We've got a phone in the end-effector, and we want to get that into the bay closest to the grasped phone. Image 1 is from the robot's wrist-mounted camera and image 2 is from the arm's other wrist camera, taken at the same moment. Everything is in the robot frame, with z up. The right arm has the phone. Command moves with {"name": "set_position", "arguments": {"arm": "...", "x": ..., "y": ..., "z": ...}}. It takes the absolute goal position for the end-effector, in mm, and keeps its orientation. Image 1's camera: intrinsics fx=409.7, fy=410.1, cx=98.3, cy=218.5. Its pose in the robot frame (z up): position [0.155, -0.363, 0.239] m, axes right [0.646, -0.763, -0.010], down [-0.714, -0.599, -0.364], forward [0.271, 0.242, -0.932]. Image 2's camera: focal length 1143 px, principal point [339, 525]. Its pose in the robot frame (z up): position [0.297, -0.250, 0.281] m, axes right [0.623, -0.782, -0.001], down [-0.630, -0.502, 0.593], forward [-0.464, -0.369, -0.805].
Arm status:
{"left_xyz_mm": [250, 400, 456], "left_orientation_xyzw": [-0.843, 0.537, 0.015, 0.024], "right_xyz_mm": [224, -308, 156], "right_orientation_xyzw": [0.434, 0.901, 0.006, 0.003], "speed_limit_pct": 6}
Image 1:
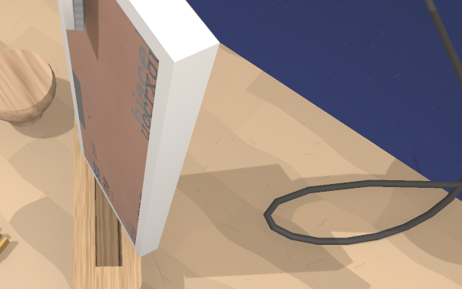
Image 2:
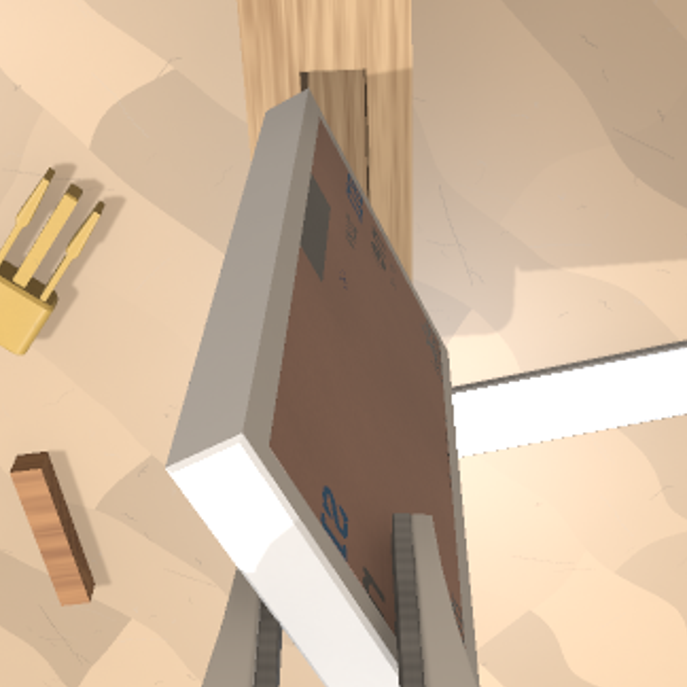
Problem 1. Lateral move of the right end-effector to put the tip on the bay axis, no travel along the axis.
{"name": "set_position", "arguments": {"arm": "right", "x": 221, "y": -305, "z": 156}}

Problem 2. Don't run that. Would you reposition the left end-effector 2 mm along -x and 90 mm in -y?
{"name": "set_position", "arguments": {"arm": "left", "x": 248, "y": 310, "z": 456}}
